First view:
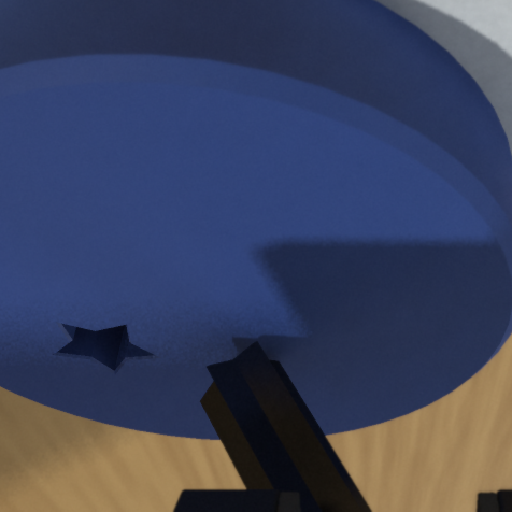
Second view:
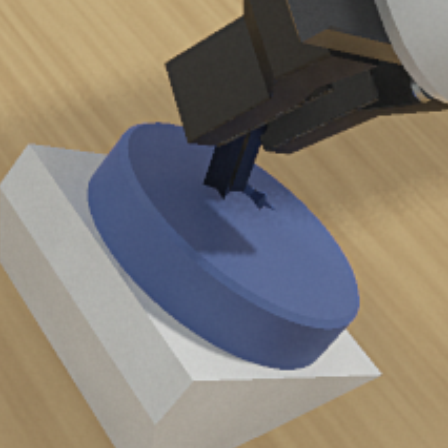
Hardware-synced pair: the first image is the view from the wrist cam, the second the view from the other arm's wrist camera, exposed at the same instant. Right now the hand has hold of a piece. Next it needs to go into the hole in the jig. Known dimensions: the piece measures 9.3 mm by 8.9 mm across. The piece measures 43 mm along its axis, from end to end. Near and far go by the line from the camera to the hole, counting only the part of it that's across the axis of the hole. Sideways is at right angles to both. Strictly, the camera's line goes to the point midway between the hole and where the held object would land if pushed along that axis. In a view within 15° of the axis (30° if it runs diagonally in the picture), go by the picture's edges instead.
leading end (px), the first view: (236, 370)
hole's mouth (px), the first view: (102, 347)
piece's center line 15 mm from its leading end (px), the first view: (302, 485)
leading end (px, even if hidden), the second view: (223, 183)
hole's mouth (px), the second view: (256, 196)
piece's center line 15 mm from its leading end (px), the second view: (237, 140)
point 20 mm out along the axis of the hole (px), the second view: (309, 132)
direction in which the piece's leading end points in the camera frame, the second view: [-0.10, 0.66, 0.74]
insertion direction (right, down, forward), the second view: [-0.52, 0.75, 0.40]
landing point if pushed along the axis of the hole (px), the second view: (217, 190)
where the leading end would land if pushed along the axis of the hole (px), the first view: (238, 352)

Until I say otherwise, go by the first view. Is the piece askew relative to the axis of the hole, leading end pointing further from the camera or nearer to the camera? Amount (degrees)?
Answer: further, 13°

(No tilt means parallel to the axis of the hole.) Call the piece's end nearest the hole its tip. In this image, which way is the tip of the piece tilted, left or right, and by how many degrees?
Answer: Left, 30 degrees

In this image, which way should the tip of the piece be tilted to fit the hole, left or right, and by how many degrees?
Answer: Right, 30 degrees
